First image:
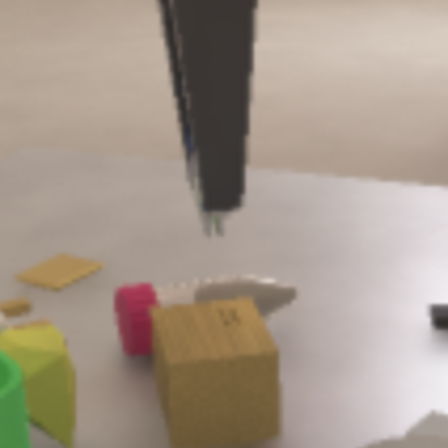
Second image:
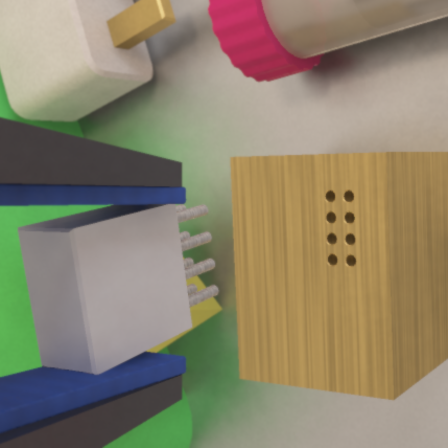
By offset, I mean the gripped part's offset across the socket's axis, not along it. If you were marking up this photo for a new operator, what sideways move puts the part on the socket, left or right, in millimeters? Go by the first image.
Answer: Right, 4 mm
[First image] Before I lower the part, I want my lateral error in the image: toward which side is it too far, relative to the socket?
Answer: The left.
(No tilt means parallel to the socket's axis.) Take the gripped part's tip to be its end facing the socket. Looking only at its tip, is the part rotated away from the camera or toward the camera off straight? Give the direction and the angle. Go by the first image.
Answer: Away from the camera, 6.5°
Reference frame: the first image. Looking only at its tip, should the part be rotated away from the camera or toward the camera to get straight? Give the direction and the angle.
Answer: Toward the camera, 6.5°
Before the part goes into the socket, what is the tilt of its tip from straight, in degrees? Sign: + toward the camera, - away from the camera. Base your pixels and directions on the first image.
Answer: -6.5°
